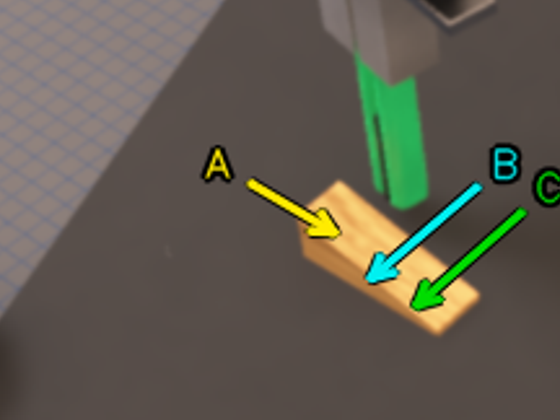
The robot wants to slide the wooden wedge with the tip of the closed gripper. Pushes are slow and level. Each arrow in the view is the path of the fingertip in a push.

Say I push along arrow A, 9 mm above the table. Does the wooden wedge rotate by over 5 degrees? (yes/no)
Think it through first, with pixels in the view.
The push goes from (251, 183) to (334, 232).
In the view, it goes mostly right.
The center of mass is at (371, 253).
The push's line passes through the center of mass.
Pushing right, through the center of mass, slides it with almost no turn.
Answer: no
